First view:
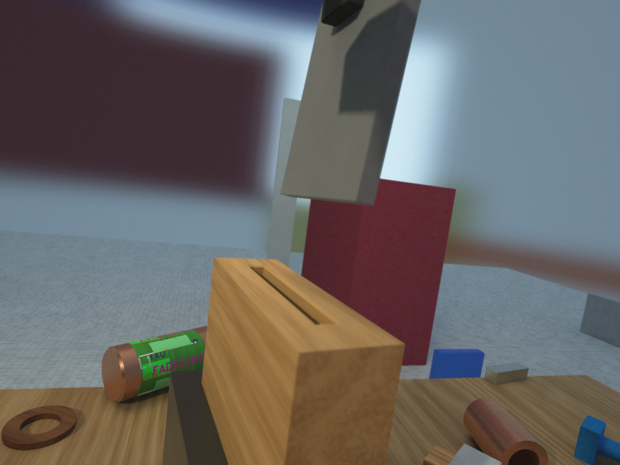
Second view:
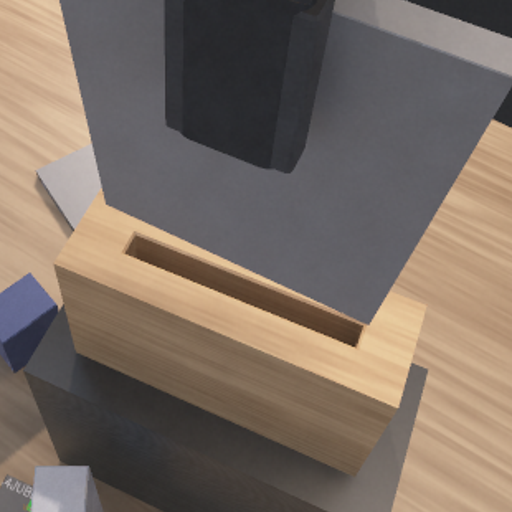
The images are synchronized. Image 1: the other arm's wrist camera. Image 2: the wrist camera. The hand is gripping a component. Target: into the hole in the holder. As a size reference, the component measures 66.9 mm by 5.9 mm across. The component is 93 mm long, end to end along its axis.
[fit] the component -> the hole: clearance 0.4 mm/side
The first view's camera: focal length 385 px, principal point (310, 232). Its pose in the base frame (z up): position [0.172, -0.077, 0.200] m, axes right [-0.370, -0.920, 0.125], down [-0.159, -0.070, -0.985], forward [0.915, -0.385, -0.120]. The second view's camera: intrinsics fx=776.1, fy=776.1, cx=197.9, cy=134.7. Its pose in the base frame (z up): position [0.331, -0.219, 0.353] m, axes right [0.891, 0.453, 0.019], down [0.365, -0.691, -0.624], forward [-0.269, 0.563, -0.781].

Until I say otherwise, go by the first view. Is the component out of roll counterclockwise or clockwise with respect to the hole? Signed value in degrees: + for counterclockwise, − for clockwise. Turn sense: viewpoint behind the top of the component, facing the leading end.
-2.5
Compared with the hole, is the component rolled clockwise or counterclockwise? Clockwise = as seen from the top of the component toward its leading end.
Clockwise
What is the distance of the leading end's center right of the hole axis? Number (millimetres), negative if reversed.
7.8
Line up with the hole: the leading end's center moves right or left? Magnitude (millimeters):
Left, 7.8 mm
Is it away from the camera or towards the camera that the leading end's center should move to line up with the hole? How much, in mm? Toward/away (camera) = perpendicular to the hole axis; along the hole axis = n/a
Towards, 4.0 mm
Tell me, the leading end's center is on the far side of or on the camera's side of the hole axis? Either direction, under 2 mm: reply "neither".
Far side
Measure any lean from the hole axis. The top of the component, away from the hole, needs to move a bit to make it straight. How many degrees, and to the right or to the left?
5.5° to the left
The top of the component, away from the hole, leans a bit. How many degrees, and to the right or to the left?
5.5° to the right
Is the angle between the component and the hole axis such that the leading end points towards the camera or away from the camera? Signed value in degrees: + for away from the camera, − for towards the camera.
-4.6
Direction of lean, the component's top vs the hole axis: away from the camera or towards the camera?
Away
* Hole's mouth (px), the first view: (284, 288)
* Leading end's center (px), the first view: (317, 198)
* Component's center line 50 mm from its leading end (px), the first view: (347, 61)
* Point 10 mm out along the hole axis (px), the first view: (287, 261)
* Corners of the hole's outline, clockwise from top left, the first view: (248, 265), (263, 265), (337, 322), (316, 323)
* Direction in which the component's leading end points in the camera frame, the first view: [-0.22, 0.97, 0.04]
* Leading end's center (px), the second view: (237, 251)
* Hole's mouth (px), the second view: (240, 287)
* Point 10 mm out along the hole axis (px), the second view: (243, 269)
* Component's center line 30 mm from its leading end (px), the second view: (243, 192)
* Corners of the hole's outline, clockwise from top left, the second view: (135, 233), (364, 324), (356, 347), (124, 252)
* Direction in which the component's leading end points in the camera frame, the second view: [0.00, 0.52, 0.85]
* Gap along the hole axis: 33.2 mm
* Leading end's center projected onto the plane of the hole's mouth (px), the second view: (229, 315)
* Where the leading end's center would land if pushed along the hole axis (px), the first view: (305, 287)
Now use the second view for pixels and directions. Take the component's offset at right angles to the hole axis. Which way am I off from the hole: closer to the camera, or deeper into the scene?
Closer to the camera.
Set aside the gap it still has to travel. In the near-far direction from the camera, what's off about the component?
It's too near the camera.
